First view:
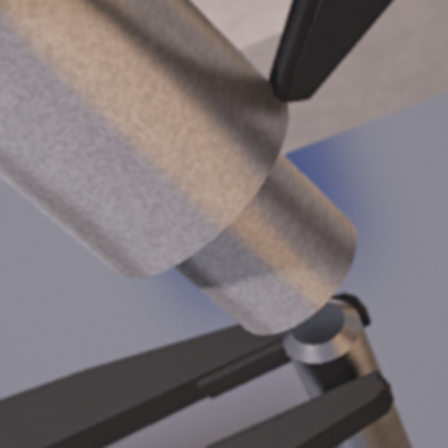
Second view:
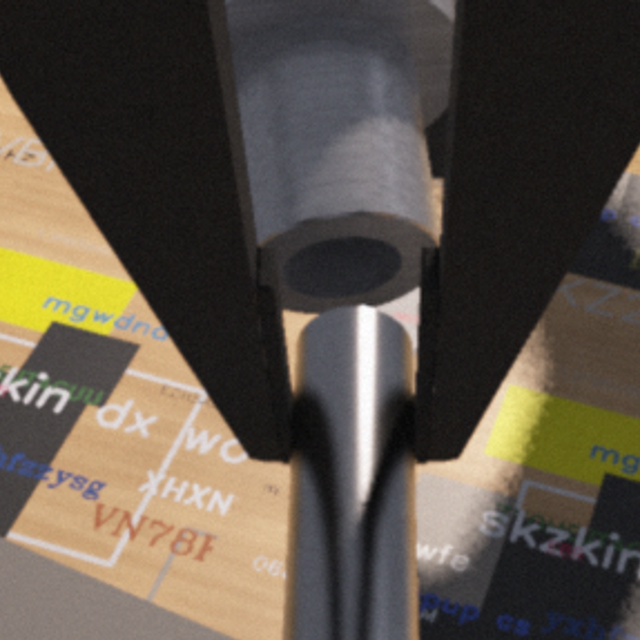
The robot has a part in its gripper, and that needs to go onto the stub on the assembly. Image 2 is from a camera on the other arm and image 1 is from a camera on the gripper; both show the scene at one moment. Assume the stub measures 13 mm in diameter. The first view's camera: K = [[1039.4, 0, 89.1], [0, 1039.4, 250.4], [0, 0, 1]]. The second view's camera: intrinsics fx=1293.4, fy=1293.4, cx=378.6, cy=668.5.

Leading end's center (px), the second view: (342, 268)
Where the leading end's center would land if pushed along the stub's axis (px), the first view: (314, 316)
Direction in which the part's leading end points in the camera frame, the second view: [0.13, 0.97, -0.19]
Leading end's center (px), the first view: (295, 273)
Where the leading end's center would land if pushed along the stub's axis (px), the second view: (341, 337)
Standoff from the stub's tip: 11.0 mm
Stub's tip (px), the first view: (317, 323)
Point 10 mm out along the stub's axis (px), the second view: (355, 275)
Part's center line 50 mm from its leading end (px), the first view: (66, 63)
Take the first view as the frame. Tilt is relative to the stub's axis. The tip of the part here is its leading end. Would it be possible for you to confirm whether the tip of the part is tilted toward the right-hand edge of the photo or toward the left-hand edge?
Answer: It is tilted toward the right-hand edge.
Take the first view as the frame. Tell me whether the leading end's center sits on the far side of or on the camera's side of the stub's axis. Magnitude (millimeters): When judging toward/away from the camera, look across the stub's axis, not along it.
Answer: Far side, 1.5 mm
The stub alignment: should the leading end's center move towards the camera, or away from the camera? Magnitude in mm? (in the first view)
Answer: Towards, 1.5 mm
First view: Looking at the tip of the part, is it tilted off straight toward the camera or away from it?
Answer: Toward
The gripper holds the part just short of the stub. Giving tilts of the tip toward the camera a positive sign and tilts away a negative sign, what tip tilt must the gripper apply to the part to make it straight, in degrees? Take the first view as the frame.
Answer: -11°
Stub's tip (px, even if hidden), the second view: (354, 337)
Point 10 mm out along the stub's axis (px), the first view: (299, 283)
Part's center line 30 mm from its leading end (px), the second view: (312, 39)
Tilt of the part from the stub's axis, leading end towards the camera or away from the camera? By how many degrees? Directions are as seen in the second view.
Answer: Away, 20°
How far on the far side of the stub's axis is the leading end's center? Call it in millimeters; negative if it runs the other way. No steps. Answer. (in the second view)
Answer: -0.1
